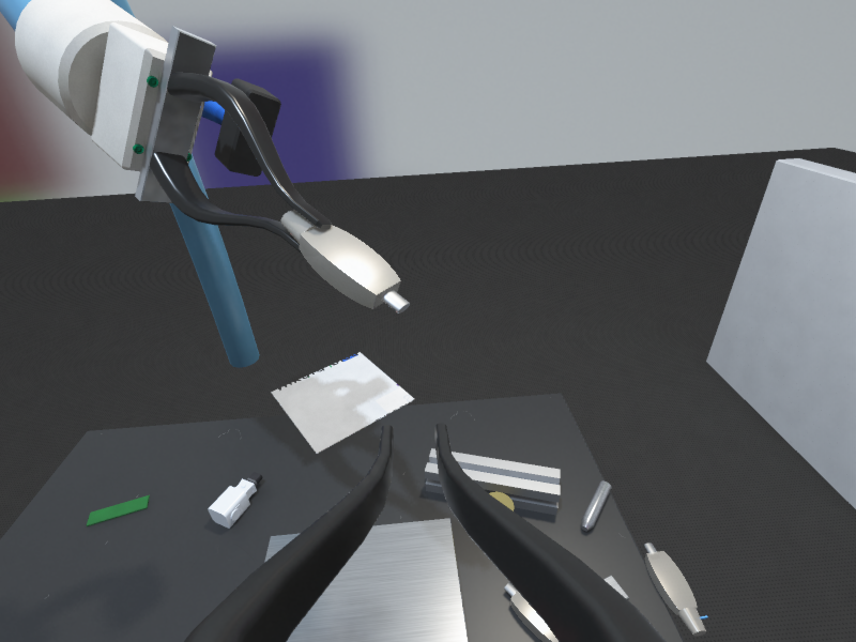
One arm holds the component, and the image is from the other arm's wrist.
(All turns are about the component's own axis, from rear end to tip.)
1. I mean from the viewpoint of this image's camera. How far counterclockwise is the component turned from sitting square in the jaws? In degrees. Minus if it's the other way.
21
